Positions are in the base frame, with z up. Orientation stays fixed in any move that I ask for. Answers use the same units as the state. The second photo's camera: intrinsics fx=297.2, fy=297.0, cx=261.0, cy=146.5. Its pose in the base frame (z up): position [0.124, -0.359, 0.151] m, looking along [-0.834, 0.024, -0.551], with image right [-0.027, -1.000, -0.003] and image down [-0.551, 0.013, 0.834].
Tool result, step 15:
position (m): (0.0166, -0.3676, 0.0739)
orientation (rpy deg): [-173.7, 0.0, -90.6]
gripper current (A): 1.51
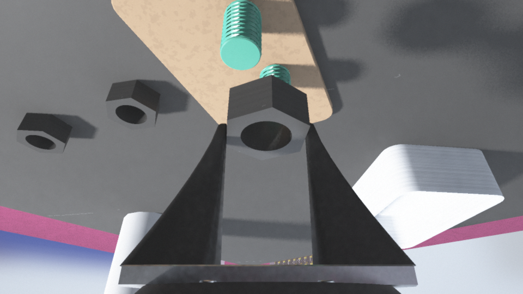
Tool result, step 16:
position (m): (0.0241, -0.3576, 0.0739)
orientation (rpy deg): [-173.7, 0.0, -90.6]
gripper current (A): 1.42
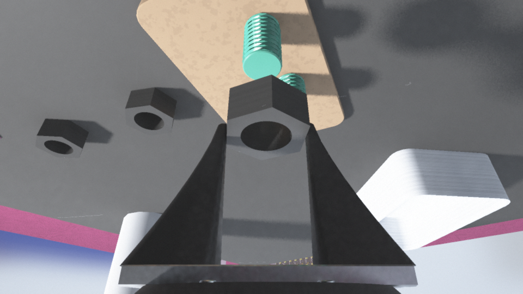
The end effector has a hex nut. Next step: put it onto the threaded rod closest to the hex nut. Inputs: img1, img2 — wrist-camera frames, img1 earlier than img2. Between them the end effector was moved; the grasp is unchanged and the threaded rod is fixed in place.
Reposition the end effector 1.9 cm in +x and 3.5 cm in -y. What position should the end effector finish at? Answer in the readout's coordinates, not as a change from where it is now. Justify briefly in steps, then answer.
Now at (0.0241, -0.3576, 0.0739)
Move by (0.0190, -0.0350, 0.0000)
x: 0.0241 + 0.0190 = 0.0431
y: -0.3576 - 0.0350 = -0.3926
z: 0.0739 + 0.0000 = 0.0739
Answer: (0.0431, -0.3926, 0.0739)
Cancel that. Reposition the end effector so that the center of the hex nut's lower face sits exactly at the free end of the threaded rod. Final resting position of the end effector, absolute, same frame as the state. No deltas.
(0.0230, -0.3559, 0.0482)
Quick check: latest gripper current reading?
1.42 A
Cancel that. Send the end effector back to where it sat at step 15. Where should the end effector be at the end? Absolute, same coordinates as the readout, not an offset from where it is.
(0.0166, -0.3676, 0.0739)
